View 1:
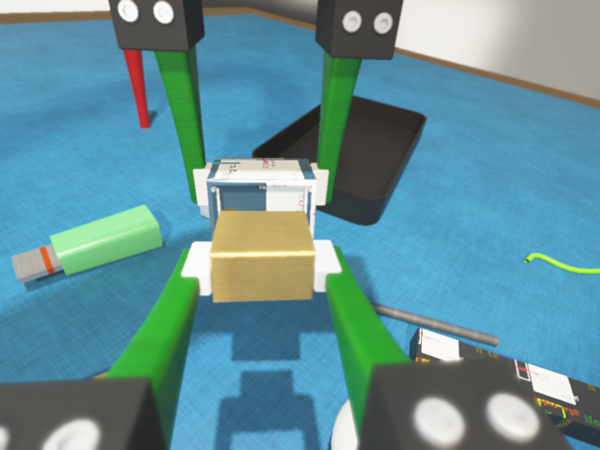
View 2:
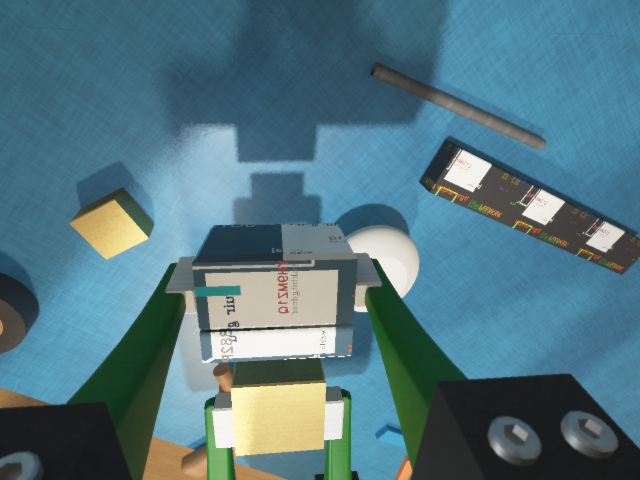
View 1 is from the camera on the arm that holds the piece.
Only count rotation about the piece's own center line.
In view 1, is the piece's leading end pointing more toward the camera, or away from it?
Away

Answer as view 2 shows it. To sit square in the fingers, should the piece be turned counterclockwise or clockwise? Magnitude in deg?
0.0°
